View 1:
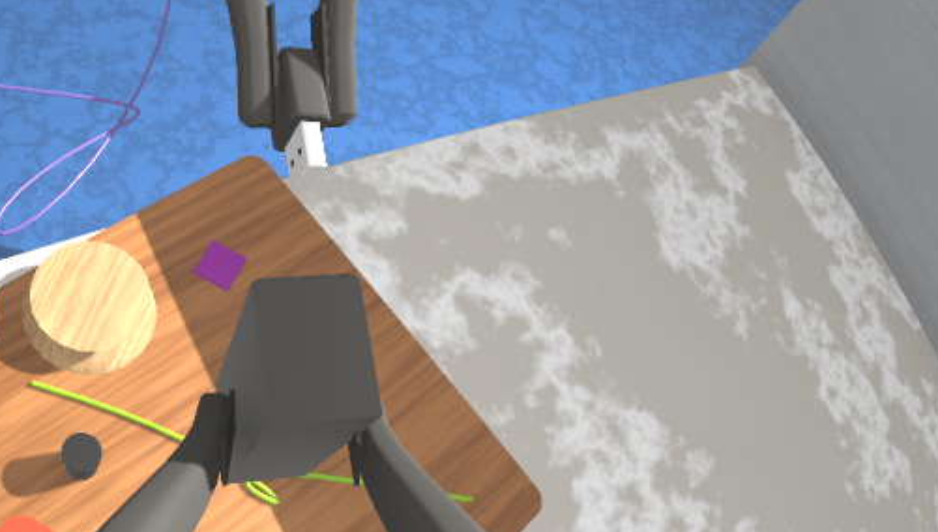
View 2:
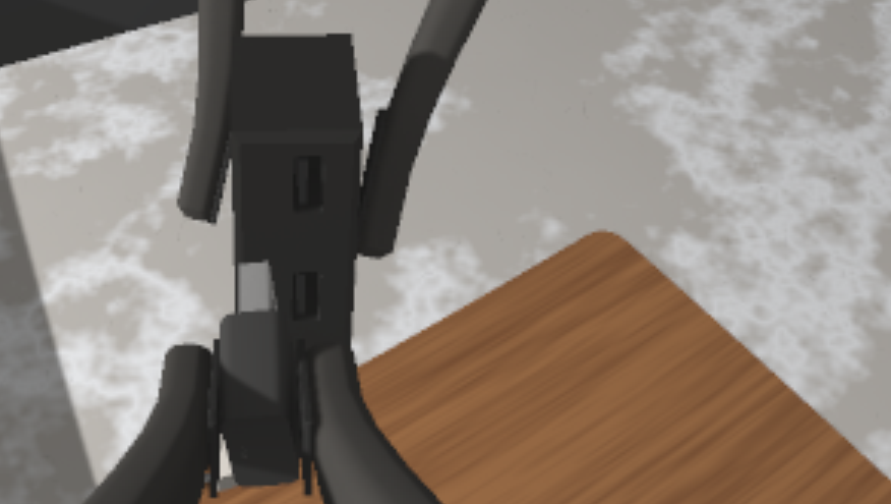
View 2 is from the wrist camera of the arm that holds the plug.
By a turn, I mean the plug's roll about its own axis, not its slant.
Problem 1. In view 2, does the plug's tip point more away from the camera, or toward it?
away
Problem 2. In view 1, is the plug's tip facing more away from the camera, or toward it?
toward
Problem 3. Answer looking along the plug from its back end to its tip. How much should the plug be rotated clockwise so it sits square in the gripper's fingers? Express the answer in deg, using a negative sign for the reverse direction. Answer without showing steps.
7.7
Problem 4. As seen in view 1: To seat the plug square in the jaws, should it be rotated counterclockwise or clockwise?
counterclockwise
